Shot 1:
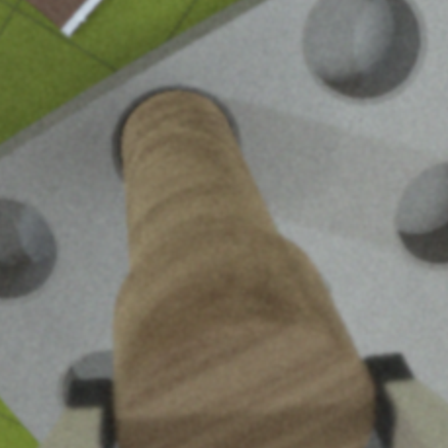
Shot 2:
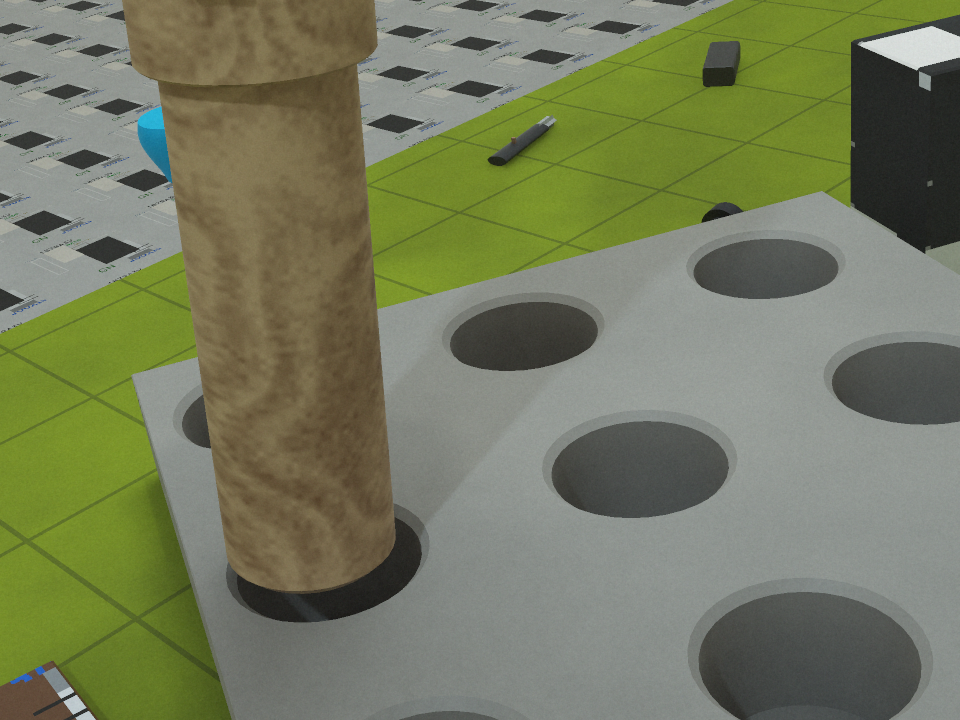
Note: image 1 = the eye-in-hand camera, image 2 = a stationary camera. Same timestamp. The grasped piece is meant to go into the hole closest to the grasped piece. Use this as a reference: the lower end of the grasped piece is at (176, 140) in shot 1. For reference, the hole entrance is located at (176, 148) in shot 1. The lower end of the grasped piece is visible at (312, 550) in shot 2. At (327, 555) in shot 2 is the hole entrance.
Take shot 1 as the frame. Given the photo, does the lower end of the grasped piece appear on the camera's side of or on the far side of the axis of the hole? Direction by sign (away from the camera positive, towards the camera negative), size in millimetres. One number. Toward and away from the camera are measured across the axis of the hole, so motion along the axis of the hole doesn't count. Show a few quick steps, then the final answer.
Shot 1: tip at (176, 140), hole at (176, 148)
Shot 2: tip at (312, 550), hole at (327, 555)
Let g be the gap along the axis, d the offset away from shot 1's camera, and s the offset to the right in shot 1
s ≈ 0.2 mm
In shot 1 it looks -2.2 mm out along the axis: 0.28 g + 0.96 d = -2.2
In shot 2 it looks 1.6 mm out along the axis: 0.82 g - 0.17 d + 0.55 s = 1.6
Solving: g = 1.3 mm, d = -2.7 mm
So: -2.7
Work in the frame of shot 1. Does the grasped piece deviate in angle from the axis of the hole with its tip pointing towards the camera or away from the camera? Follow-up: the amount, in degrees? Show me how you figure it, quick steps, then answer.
Tip at (176, 140)
50 mm back along its center line: (195, 215)
If it were straight, that would be at (183, 201)
The difference has a component of 15.3 px away from the camera
At about 4.18 px/mm, that's 15.3 / 4.18 = 3.7 mm
Its back end leans asin(3.7 / 50) = 4° that way, so its tip points towards the camera
So: 4° towards
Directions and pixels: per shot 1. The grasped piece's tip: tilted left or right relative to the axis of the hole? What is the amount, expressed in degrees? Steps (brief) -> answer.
Tip at (176, 140)
50 mm back along its center line: (195, 215)
If it were straight, that would be at (183, 201)
The difference has a component of 10.3 px right
At about 4.5 px/mm, that's 10.3 / 4.5 = 2.3 mm
Its back end leans asin(2.3 / 50) = 3° that way, so its tip points left
So: 3° left
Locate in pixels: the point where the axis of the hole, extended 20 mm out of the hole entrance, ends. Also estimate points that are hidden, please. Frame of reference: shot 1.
(179, 170)
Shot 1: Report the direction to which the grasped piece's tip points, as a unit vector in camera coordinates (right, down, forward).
[-0.07, -0.47, 0.88]
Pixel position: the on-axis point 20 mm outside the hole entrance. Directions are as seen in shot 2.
(308, 464)
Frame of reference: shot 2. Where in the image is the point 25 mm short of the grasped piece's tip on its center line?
(298, 431)
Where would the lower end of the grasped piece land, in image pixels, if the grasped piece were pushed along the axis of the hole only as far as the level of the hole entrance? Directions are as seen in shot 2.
(313, 555)
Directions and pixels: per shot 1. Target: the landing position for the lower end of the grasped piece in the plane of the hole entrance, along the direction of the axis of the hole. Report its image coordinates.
(176, 139)
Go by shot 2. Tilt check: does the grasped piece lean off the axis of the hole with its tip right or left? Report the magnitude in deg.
5° left
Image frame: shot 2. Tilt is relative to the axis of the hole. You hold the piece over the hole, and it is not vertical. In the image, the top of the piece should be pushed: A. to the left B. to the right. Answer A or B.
A
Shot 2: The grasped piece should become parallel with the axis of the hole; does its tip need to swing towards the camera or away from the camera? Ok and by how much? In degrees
1° away
